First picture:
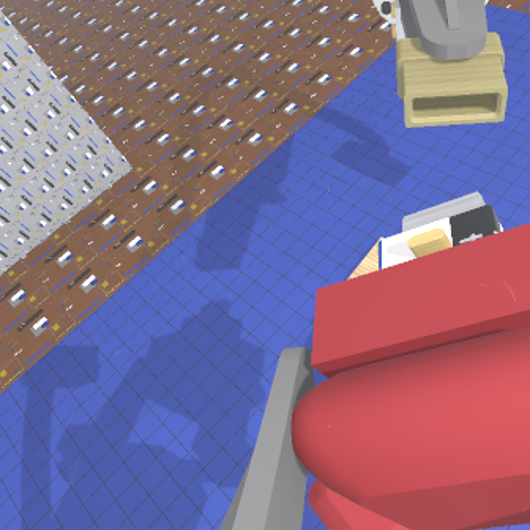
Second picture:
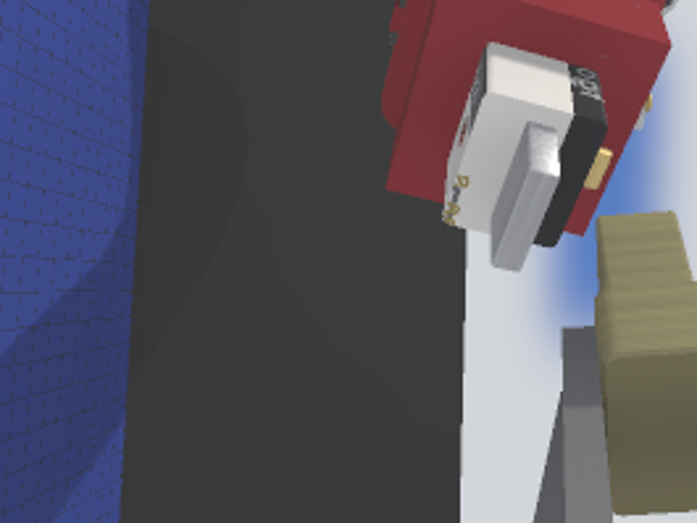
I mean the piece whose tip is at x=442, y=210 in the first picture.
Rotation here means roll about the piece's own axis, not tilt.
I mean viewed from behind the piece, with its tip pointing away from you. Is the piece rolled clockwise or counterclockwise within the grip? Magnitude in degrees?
Counterclockwise, 22 degrees
